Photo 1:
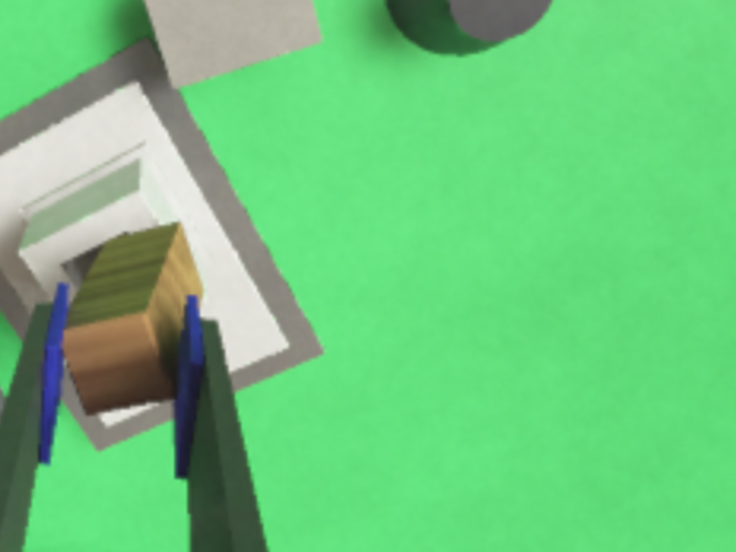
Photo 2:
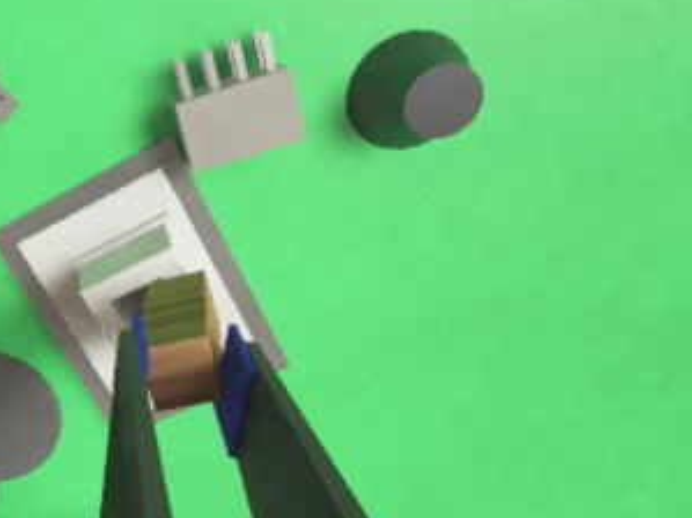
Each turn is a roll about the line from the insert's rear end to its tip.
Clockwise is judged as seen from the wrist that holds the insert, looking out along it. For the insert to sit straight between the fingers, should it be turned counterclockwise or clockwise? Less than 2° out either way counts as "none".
Clockwise

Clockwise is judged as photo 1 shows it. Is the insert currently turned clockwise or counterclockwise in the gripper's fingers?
Counterclockwise

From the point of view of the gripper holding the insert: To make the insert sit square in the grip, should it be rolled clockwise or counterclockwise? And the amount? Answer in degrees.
24° clockwise
